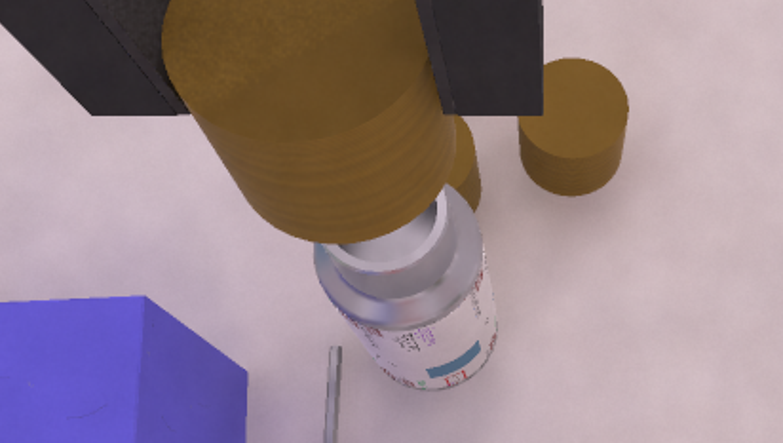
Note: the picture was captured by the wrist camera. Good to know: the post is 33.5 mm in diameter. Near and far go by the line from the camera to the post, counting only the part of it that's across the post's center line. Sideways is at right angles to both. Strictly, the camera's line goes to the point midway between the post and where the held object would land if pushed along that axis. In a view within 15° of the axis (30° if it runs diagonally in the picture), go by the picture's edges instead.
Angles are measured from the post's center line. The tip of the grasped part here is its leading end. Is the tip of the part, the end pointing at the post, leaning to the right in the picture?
No
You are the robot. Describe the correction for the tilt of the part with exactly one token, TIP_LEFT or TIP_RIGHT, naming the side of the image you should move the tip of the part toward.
TIP_RIGHT
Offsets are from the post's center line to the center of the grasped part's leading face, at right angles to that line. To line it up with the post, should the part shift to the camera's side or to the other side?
the other side
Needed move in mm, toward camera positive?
-18 mm
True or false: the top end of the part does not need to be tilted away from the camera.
True
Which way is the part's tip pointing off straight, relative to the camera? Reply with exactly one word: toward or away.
toward
